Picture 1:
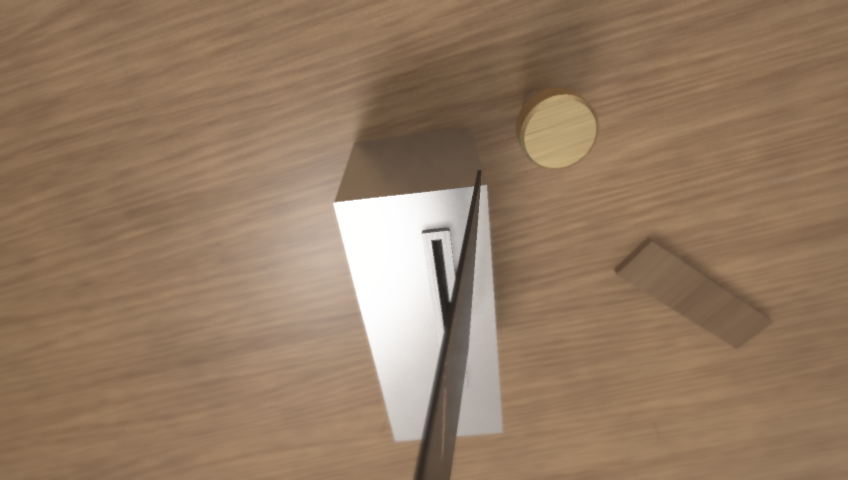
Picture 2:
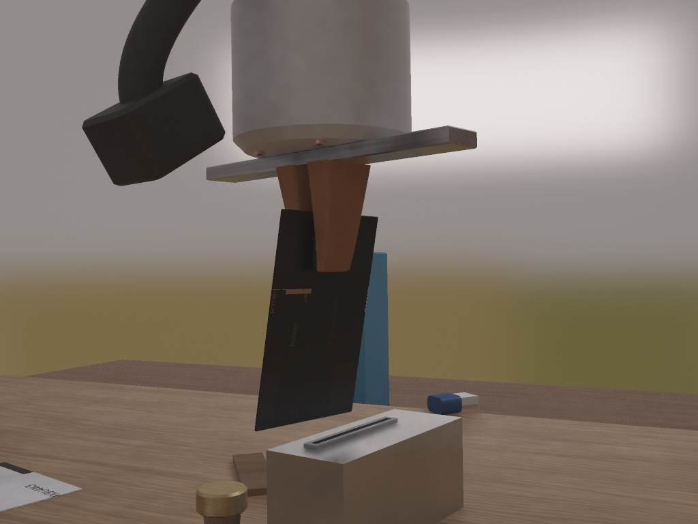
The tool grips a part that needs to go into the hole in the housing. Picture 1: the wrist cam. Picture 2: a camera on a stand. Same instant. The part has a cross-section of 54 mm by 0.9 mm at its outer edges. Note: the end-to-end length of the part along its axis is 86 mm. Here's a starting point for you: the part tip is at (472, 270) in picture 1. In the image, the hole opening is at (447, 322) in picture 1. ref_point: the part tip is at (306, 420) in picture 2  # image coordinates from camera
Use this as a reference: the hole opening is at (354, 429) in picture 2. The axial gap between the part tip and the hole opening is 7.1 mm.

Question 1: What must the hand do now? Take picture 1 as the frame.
Tilt the part's back end 10.7° right, pivoting on its tip. Twist it 7.5° counterclockwise, as seen from its back end. Move the part 8 mm left and 22 mm to the far side. Then guide it straight in.
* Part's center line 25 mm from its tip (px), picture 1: (461, 342)
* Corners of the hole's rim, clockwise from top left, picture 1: (431, 240), (441, 238), (460, 388), (452, 388)
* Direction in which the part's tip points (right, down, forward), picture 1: [0.18, -0.53, 0.83]
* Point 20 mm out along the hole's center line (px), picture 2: (353, 383)
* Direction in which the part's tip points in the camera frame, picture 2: [-0.13, 0.99, 0.11]
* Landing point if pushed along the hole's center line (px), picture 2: (306, 438)
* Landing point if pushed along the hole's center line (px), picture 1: (470, 254)

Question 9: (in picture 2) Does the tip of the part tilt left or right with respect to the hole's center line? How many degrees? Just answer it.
8.2° left

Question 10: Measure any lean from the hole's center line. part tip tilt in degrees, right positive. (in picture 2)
-8.2

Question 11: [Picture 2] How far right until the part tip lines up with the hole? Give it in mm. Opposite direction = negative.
20
